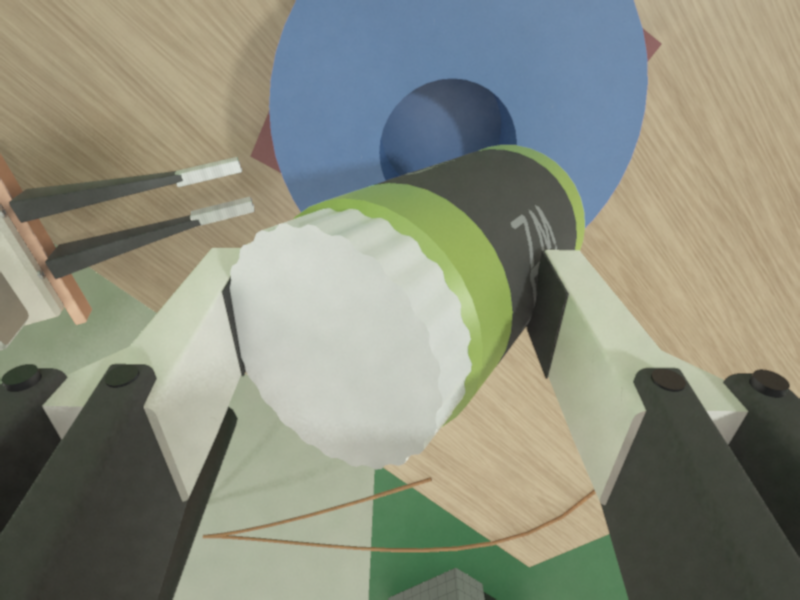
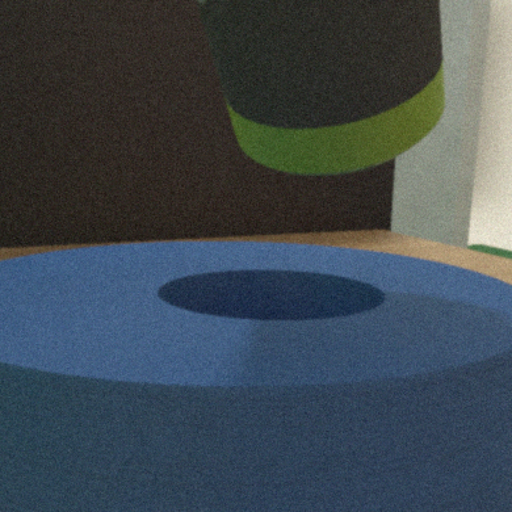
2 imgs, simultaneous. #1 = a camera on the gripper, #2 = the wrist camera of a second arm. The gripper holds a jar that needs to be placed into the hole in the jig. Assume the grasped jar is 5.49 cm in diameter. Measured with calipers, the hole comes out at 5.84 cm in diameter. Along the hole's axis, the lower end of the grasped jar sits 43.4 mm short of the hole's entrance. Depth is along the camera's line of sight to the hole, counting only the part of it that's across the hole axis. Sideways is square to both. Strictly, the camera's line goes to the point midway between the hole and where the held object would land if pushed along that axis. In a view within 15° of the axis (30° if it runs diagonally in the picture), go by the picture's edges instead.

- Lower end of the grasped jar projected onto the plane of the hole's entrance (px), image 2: (333, 281)
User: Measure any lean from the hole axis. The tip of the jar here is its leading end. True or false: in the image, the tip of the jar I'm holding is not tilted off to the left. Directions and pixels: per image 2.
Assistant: True
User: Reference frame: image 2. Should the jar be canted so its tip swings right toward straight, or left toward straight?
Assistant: Left
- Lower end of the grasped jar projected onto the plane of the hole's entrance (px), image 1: (487, 182)
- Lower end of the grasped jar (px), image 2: (340, 118)
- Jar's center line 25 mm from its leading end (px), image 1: (479, 242)
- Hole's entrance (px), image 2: (273, 291)
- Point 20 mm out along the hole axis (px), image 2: (274, 213)
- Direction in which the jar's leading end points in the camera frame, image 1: [0.53, -0.38, 0.76]
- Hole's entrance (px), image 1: (447, 153)
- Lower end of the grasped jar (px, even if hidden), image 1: (506, 223)
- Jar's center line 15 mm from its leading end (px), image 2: (330, 63)
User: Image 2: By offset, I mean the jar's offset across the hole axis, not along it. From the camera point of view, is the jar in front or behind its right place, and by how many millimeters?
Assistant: Behind, 15.2 mm
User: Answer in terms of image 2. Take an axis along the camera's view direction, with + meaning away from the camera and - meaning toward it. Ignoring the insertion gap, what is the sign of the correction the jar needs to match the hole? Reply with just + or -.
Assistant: -
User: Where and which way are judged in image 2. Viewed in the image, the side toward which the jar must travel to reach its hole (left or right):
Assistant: Left
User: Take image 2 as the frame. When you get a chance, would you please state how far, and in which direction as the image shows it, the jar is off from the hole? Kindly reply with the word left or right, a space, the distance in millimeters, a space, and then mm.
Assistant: right 16.2 mm
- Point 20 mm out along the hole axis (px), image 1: (452, 168)
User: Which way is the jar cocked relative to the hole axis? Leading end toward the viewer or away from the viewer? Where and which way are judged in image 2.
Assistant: Away
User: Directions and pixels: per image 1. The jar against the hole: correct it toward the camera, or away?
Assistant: toward the camera
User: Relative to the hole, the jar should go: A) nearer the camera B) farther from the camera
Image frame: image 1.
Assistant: A
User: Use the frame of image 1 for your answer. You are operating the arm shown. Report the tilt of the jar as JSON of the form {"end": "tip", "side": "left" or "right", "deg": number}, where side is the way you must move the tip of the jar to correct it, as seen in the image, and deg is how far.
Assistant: {"end": "tip", "side": "left", "deg": 25}
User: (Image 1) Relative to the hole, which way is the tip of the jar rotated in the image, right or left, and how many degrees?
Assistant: Right, 25 degrees
